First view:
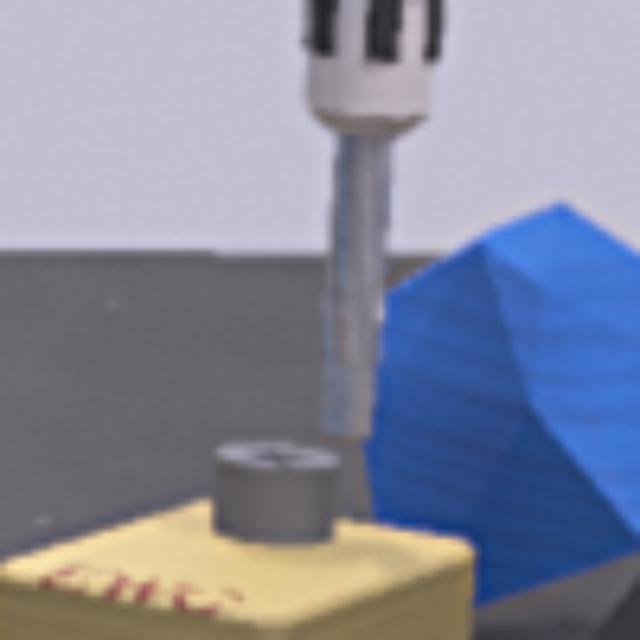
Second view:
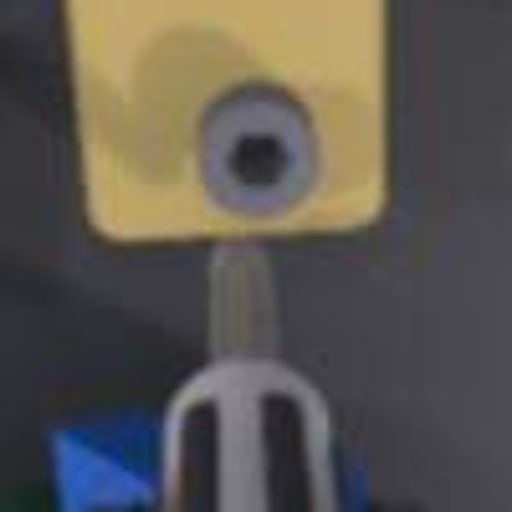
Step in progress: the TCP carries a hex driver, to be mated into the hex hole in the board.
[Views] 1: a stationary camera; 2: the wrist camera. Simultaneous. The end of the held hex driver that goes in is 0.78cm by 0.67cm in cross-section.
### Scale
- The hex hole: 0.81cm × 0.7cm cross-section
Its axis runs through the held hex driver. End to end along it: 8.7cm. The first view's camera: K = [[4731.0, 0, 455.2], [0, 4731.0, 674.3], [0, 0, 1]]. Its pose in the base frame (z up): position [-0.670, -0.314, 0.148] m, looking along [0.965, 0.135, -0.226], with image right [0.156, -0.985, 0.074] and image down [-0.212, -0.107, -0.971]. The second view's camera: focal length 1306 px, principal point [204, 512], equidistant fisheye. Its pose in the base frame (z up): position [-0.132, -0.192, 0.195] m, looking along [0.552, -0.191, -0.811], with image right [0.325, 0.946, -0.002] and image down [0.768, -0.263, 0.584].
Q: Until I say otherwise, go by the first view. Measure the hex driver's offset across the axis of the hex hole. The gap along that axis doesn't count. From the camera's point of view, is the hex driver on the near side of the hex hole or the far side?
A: The far side.

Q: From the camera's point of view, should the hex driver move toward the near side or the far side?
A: Toward the near side.

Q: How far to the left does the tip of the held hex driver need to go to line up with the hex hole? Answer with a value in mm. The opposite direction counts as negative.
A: +8.5

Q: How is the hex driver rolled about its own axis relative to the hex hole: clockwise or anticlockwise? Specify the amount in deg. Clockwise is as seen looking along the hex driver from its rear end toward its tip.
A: Clockwise, 3 deg

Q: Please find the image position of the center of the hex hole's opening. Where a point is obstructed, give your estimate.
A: [278, 456]

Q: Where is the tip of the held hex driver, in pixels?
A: [344, 434]

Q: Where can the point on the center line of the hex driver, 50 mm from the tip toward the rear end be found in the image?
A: [371, 56]

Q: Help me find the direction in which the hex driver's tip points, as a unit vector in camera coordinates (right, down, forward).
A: [-0.07, 0.97, 0.23]

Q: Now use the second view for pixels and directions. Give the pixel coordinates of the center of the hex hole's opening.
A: [259, 162]

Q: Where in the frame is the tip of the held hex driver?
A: [238, 257]

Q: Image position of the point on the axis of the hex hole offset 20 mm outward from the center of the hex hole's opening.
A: [265, 221]

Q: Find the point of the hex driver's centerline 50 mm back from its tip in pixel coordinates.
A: [249, 466]

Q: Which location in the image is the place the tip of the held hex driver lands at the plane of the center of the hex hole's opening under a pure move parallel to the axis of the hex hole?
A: [238, 252]

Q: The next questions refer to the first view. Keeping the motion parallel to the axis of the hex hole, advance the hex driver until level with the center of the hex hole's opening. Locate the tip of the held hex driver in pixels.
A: [343, 446]

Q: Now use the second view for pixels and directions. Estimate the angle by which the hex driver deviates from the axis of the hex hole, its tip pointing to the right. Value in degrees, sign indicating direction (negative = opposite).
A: 0
